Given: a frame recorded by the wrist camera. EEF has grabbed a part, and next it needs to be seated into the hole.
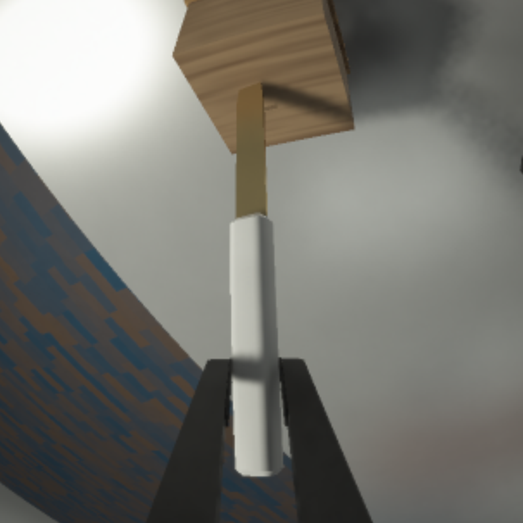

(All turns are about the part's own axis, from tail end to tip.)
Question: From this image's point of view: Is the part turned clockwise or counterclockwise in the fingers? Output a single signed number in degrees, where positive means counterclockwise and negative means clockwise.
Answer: 29
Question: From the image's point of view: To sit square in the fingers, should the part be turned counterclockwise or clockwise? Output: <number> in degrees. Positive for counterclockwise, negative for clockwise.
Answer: -29
